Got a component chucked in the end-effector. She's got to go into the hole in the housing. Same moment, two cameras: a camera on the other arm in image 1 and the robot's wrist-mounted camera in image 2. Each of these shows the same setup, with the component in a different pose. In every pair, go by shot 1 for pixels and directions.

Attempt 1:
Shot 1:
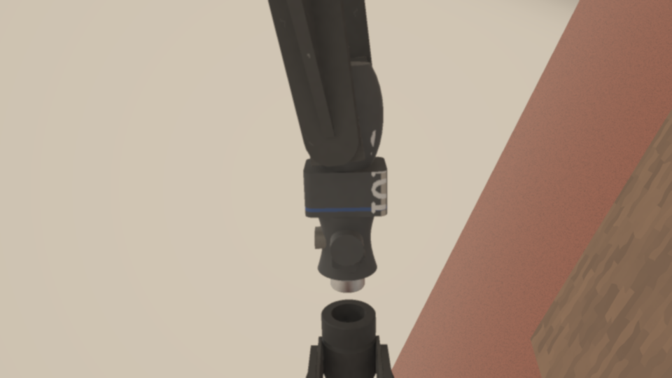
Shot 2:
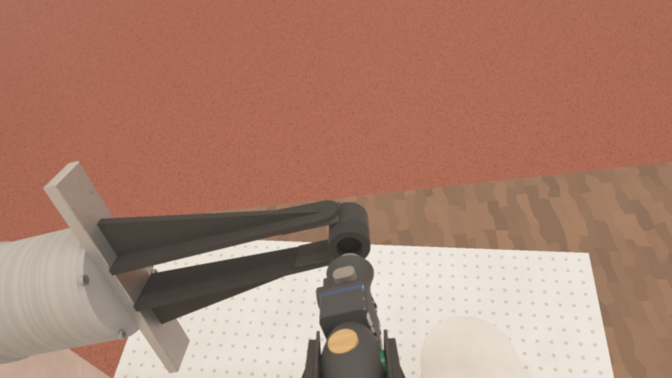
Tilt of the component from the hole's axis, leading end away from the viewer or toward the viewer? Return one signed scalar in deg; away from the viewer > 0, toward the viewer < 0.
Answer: 0.0
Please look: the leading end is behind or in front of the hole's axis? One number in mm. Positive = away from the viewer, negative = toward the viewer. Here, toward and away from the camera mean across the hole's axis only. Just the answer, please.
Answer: 0.1
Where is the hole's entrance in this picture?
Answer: [348, 312]
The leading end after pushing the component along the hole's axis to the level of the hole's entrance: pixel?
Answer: [348, 312]

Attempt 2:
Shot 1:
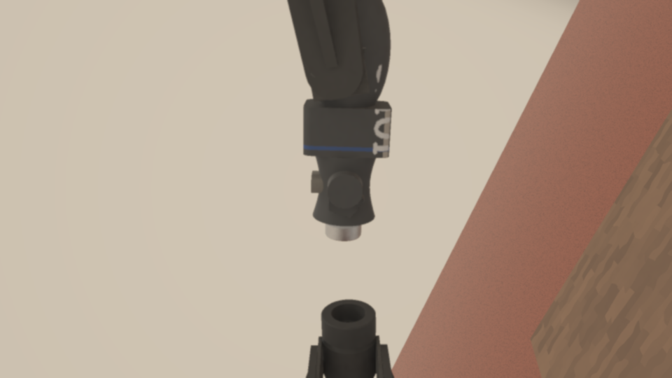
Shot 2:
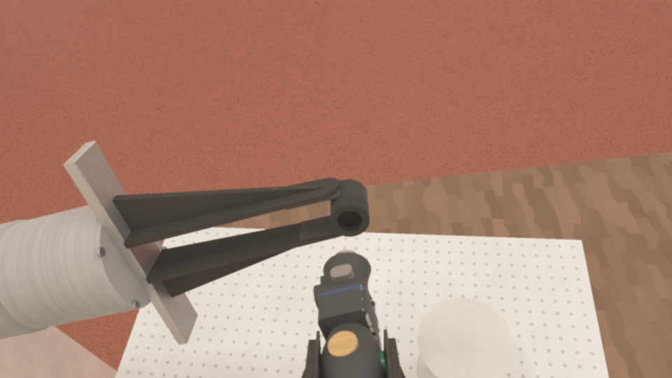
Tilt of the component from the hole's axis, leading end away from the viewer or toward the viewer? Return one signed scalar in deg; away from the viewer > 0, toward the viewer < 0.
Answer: -0.6
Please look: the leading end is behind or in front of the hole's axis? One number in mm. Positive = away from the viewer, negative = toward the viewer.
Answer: -1.5
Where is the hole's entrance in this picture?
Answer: [348, 312]
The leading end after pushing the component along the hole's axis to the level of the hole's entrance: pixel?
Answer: [345, 315]

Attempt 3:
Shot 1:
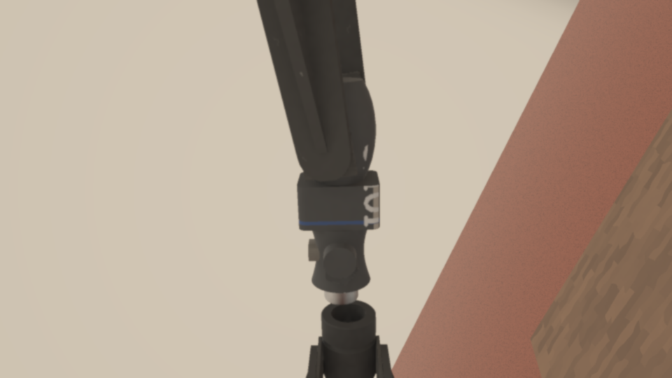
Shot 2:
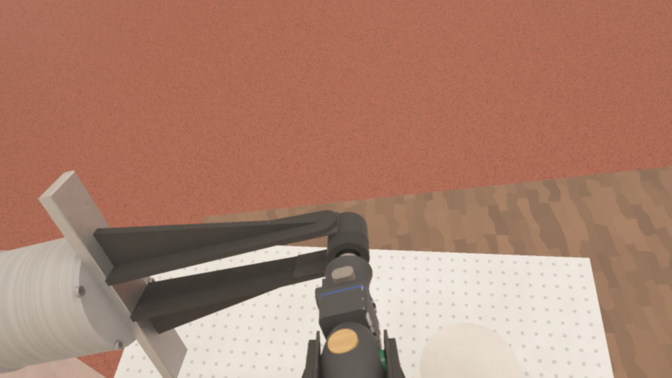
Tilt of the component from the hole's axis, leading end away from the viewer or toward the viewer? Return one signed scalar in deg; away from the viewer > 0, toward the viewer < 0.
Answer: -0.7
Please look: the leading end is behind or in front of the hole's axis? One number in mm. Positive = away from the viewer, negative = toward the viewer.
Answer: 0.6
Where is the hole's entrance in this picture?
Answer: [348, 312]
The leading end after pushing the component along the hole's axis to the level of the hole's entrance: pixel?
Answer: [341, 312]

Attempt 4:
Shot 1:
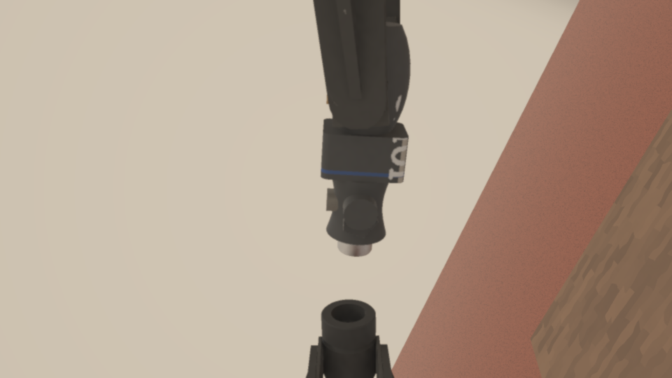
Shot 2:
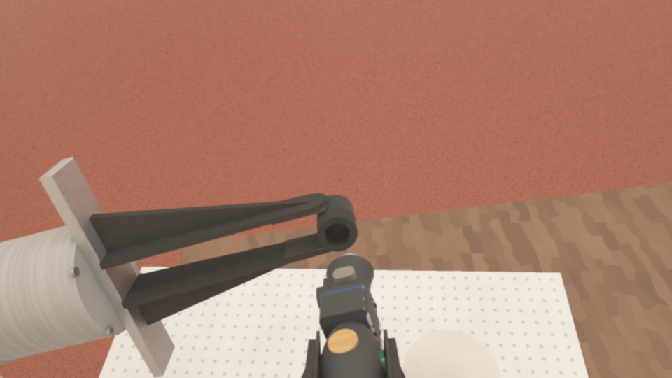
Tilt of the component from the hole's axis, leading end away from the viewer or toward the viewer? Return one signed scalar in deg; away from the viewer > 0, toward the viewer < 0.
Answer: 4.5
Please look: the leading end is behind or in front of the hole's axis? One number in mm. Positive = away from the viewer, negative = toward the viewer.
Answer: 3.5
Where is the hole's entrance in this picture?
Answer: [348, 312]
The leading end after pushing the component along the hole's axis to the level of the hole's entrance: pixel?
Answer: [355, 307]

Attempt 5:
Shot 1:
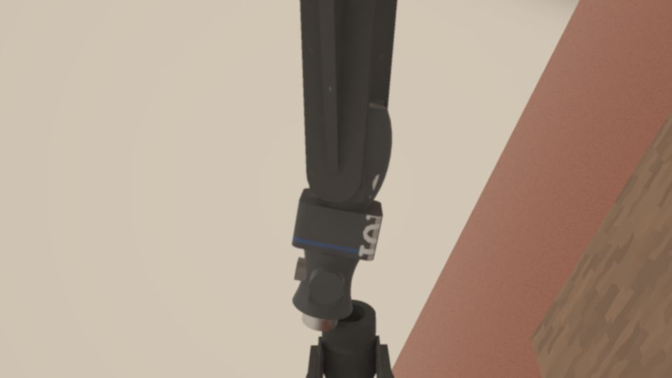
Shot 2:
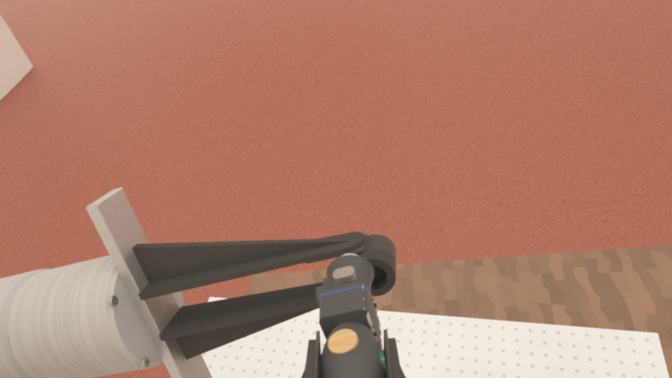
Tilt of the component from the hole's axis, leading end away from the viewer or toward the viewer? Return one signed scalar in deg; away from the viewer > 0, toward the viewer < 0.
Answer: -3.0
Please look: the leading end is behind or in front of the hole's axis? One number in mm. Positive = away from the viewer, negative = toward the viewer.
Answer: -6.8
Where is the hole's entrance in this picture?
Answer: [348, 312]
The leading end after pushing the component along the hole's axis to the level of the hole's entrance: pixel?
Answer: [319, 325]

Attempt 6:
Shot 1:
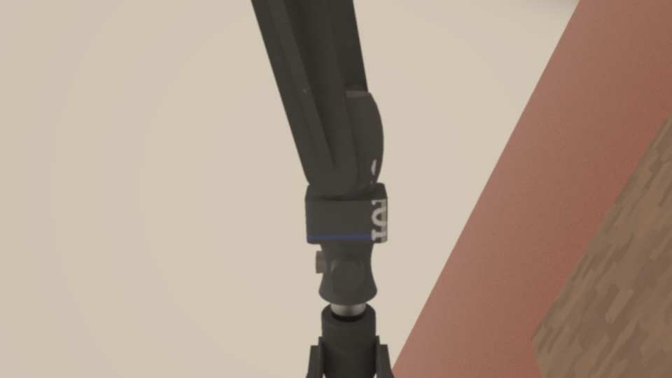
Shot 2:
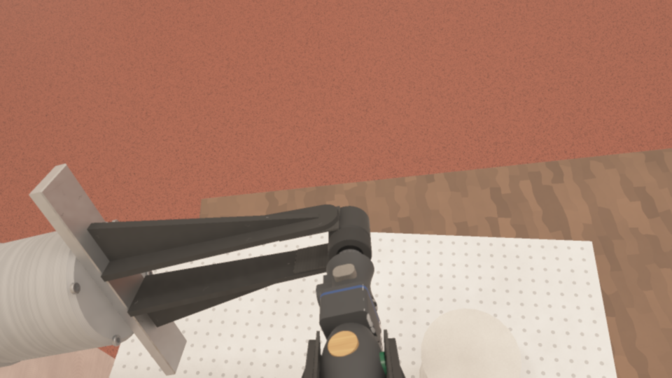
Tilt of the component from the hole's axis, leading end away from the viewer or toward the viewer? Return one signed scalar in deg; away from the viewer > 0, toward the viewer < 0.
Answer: 0.1
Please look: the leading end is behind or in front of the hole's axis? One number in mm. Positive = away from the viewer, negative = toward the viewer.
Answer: 0.0
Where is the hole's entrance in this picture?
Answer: [348, 312]
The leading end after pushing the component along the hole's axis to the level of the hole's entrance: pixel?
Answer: [348, 312]
